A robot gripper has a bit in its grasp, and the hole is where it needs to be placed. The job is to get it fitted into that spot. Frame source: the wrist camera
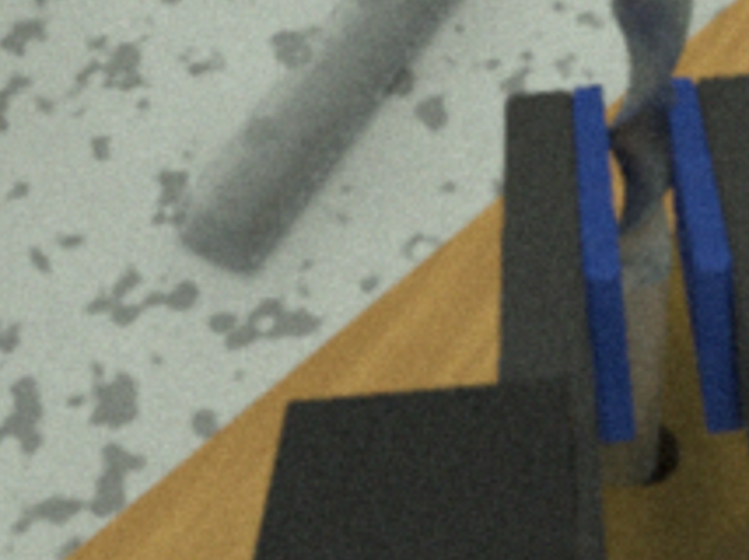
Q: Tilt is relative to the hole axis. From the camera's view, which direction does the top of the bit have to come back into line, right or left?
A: Left

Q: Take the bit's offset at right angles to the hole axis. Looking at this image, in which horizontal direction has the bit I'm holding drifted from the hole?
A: To the left.

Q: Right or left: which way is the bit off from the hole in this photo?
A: It's off to the left.

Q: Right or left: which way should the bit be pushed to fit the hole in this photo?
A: It should be pushed to the right.

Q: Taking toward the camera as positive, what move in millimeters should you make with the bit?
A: -1.0 mm

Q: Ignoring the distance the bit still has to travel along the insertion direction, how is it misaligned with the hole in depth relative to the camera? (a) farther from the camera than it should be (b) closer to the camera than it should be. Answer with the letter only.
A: b

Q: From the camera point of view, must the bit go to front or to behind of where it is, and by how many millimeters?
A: To behind, 1.0 mm
